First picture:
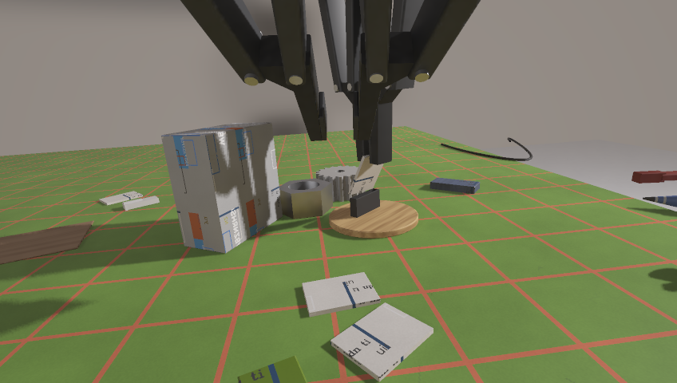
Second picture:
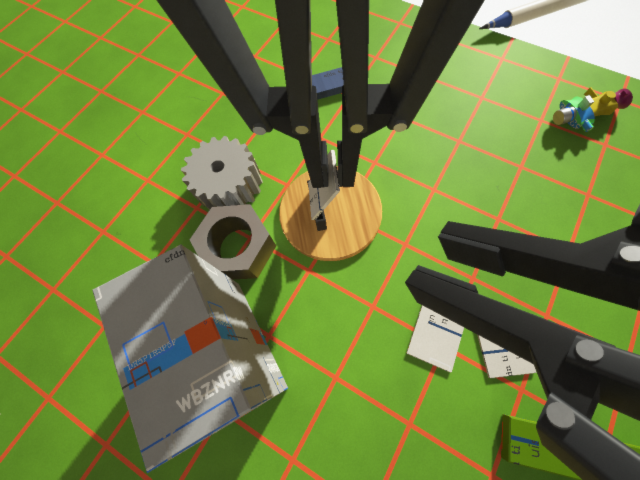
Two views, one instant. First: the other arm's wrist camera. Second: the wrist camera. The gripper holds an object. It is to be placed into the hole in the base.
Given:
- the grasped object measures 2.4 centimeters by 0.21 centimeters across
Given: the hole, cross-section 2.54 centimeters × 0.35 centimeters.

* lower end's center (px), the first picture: (360, 191)
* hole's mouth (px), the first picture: (365, 193)
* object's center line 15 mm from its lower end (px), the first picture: (367, 174)
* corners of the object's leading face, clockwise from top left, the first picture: (348, 193), (370, 187), (372, 188), (349, 195)
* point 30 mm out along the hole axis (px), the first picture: (363, 152)
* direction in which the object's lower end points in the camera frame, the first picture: [-0.28, 0.77, 0.57]
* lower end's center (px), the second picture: (311, 201)
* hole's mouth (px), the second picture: (316, 199)
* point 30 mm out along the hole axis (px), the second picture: (311, 171)
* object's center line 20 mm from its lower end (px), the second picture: (325, 182)
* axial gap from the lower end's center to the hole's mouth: 1.7 mm
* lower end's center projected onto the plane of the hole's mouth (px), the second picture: (311, 202)
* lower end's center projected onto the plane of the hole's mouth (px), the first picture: (360, 193)
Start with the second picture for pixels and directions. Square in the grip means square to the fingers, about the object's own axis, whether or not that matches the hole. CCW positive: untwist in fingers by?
-7°
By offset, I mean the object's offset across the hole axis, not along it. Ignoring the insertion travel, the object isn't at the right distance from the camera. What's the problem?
It's too close to the camera.
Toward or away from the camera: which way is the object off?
Toward the camera
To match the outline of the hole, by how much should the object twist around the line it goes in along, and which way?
Anticlockwise, 6°.
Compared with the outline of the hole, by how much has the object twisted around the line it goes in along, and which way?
Clockwise, 6°.
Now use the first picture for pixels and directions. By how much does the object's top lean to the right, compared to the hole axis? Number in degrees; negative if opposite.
+21
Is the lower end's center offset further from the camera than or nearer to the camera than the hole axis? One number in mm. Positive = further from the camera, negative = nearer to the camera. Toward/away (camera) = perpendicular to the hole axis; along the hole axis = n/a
+0.8
